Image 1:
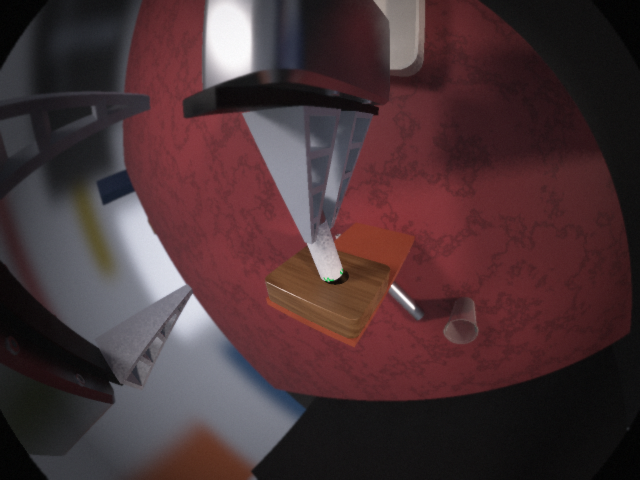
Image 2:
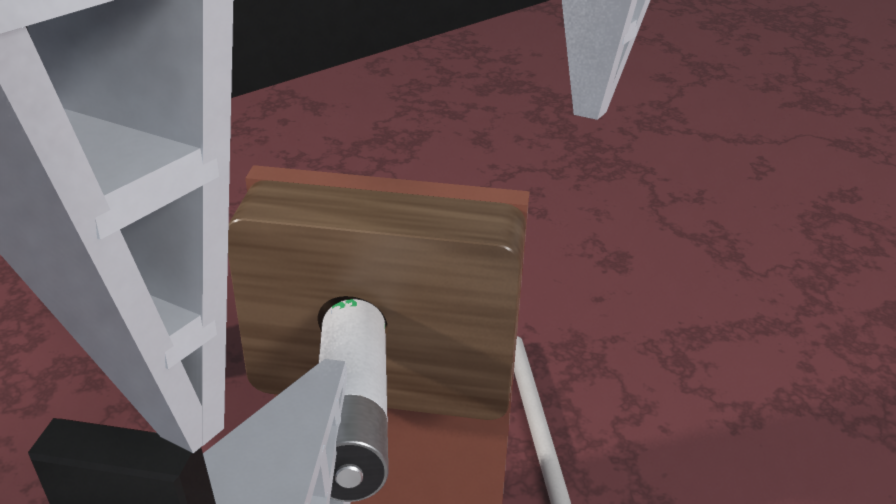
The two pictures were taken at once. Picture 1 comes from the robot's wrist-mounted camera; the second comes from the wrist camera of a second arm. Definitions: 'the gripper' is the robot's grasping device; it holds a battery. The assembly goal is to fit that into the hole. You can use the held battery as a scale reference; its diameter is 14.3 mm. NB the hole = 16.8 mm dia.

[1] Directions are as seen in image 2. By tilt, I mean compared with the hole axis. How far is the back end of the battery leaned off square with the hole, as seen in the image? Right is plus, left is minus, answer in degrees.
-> 9.1°
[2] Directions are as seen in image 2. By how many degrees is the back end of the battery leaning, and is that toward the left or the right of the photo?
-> 9.1°, toward the right.
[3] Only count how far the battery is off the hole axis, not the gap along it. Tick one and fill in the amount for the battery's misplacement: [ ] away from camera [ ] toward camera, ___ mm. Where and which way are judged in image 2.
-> Toward camera, 3 mm
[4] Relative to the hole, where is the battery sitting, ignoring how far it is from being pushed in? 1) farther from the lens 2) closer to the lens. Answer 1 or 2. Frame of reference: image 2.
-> 2
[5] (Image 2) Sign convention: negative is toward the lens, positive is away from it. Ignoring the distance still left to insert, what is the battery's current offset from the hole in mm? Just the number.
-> -3
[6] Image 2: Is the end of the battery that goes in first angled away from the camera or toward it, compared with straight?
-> away
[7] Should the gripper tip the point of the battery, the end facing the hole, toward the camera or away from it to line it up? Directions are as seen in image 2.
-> Toward the camera
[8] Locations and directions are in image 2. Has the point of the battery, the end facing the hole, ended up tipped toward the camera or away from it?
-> Away from it
